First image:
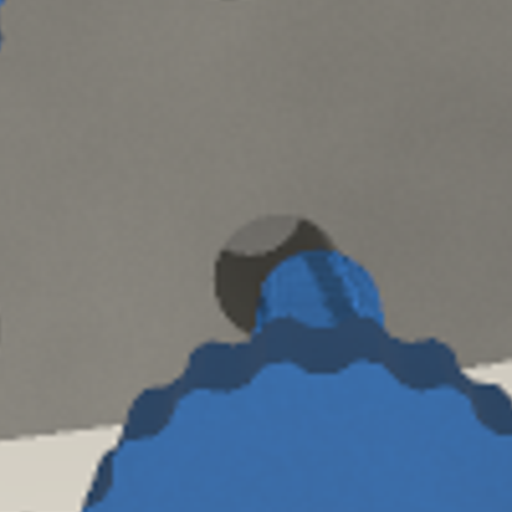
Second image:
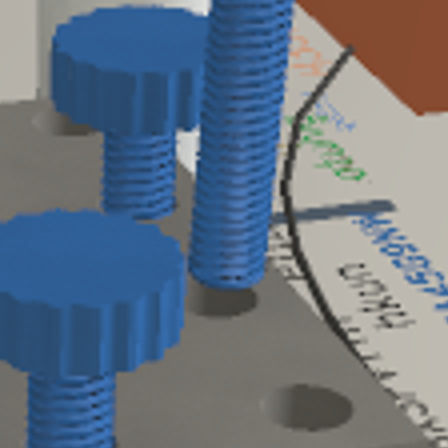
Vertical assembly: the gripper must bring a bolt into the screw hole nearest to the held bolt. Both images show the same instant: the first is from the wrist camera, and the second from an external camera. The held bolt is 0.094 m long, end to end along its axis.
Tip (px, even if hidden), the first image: [318, 306]
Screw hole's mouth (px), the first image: [279, 278]
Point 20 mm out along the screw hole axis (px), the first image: [293, 315]
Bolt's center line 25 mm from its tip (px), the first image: [319, 358]
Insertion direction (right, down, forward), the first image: [-0.10, 0.00, 0.99]
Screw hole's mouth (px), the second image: [215, 297]
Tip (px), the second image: [225, 271]
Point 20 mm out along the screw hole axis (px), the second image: [221, 206]
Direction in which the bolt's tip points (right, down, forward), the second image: [0.01, 0.80, 0.60]
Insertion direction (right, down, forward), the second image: [0.02, 0.85, 0.52]
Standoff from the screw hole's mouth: 0.0033 m
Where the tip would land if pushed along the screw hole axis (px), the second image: [224, 285]
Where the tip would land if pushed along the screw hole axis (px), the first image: [316, 300]
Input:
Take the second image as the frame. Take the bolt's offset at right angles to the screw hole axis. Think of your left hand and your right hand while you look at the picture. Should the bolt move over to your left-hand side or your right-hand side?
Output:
It should move over to the left-hand side.
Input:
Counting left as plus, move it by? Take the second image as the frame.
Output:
1.7 mm
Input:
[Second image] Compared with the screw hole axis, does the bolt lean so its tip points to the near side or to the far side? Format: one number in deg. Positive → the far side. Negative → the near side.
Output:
6
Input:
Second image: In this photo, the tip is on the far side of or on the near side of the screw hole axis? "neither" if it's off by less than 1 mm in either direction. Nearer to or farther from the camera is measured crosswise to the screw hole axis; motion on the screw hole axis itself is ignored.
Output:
Far side
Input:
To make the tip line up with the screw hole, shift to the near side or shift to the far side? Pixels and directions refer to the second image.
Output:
Near side
